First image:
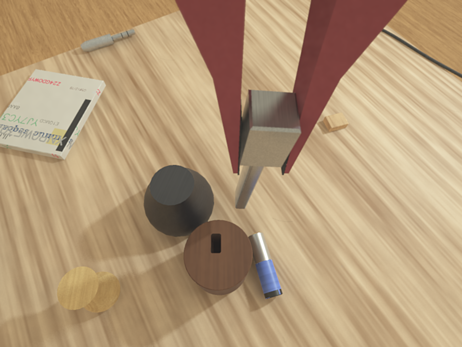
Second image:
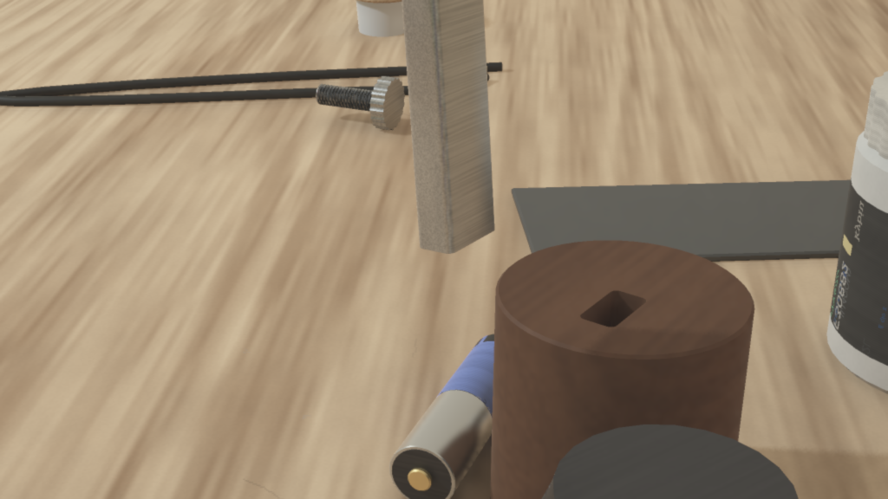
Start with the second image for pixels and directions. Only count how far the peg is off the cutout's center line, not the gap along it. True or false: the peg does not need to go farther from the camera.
False

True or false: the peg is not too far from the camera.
True

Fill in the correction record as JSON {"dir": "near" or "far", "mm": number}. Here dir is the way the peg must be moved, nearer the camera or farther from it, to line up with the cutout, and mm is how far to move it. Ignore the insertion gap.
{"dir": "far", "mm": 13.1}

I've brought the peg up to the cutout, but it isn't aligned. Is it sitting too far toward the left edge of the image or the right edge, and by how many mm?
The left edge, 27.6 mm

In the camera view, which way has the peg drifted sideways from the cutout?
To the left

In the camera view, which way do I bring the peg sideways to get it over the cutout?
To the right

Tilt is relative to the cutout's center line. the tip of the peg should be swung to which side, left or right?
left

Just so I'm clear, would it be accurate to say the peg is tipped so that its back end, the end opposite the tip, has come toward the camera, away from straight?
No

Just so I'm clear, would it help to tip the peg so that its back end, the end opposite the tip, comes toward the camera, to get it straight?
Yes

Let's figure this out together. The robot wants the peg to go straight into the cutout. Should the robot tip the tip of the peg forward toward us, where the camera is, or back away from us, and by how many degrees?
Back away from us, 4 degrees.
